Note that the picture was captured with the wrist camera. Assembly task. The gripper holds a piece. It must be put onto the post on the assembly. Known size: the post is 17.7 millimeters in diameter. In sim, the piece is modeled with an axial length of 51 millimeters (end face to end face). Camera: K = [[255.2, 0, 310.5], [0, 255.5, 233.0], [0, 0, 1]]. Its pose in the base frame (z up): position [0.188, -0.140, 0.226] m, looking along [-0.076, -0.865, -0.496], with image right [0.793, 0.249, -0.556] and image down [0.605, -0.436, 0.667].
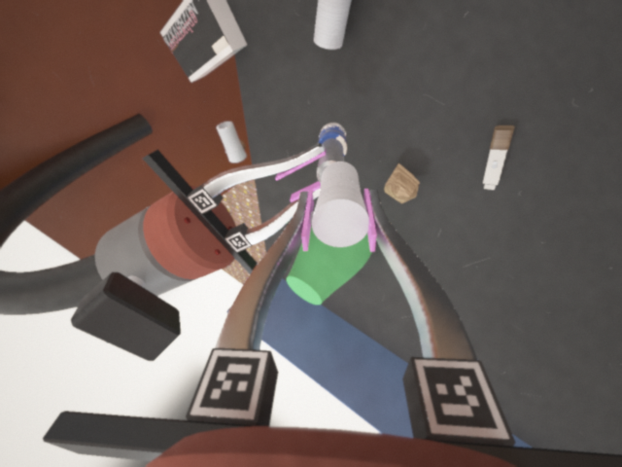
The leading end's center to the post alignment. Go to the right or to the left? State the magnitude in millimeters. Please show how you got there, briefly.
Leading end at (339, 179), post at (330, 175)
Gap along the axis ≈ 0.2 mm
Pushed straight on, it lands at (339, 179)
Its miss has a component of 9.2 px to the right
Scale that way ≈ 1.6 px/mm
Offset = 9.2 / 1.6 = 5.7 mm
Final answer: 5.7 mm left

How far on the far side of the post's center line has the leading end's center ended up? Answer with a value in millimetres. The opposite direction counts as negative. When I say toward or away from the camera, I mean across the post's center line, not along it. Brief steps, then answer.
Leading end at (339, 179), post at (330, 175)
Gap along the axis ≈ 0.2 mm
Pushed straight on, it lands at (339, 179)
Its miss has a component of 3.4 px further from the camera
Scale that way ≈ 1.5 px/mm
Offset = 3.4 / 1.5 = 2.3 mm
Final answer: 2.3

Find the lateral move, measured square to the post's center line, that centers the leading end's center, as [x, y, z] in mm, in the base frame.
[-5.7, 0.1, 2.3]

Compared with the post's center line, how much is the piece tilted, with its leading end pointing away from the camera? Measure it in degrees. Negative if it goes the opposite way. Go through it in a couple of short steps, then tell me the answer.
Leading end at (339, 179)
50 mm back along its center line: (340, 223)
If it were straight, that would be at (340, 223)
The difference has a component of 0.1 px nearer to the camera
At about 1.77 px/mm, that's 0.1 / 1.77 = 0.1 mm
Its rear end leans asin(0.1 / 50) = 0° that way
Final answer: 0

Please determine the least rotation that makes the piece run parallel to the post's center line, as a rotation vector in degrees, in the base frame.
[0, 0, 0]
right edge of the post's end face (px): (341, 175)
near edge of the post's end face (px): (330, 165)
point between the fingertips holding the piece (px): (338, 196)
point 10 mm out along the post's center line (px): (330, 182)
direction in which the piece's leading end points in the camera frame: [0.08, -0.59, 0.81]
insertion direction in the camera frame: [0.08, -0.59, 0.80]
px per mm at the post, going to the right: 1.6
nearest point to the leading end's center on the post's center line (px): (330, 175)
